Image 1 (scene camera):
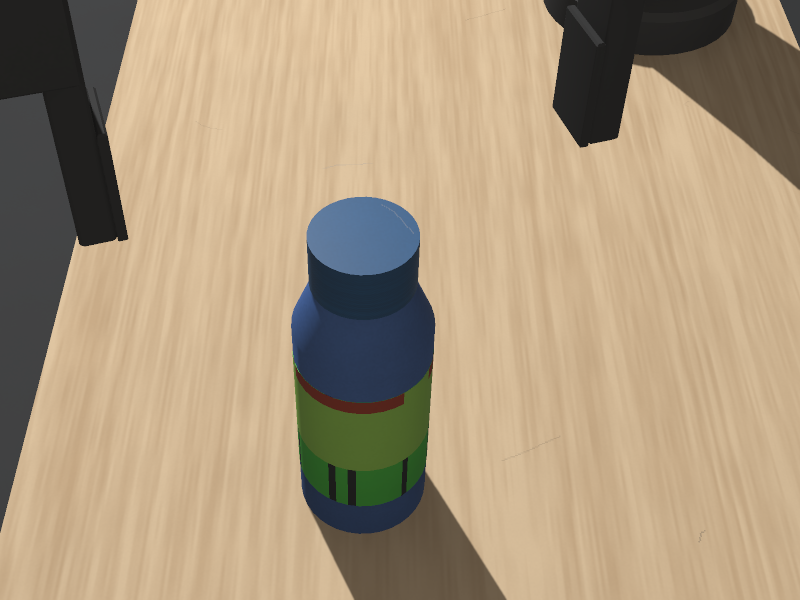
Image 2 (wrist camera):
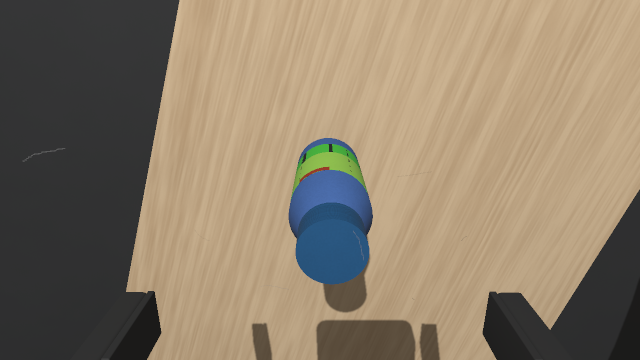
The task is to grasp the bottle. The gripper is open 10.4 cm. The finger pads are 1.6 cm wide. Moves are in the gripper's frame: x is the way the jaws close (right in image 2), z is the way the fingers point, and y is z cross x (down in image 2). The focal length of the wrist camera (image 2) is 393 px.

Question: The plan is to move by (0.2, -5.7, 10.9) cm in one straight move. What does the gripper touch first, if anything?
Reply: Nothing
